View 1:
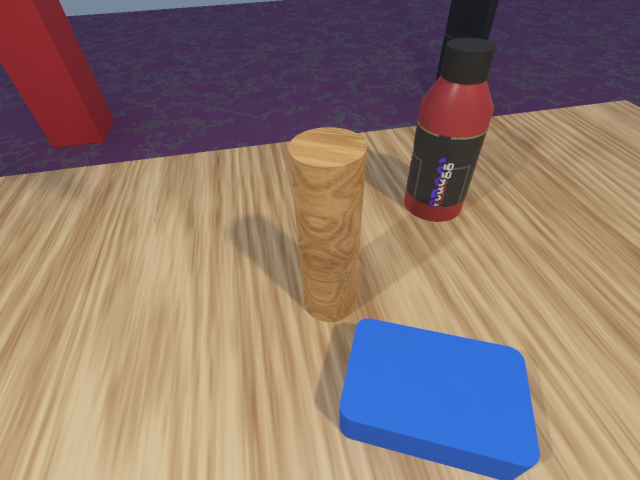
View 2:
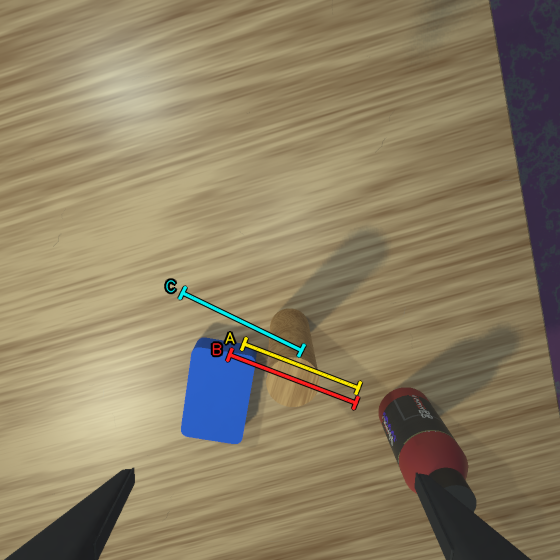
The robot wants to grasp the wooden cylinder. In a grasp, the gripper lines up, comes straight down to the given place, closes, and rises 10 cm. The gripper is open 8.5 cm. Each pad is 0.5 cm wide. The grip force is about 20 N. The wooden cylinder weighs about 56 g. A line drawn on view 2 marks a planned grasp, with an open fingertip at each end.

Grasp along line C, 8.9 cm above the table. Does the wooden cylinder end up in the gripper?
No
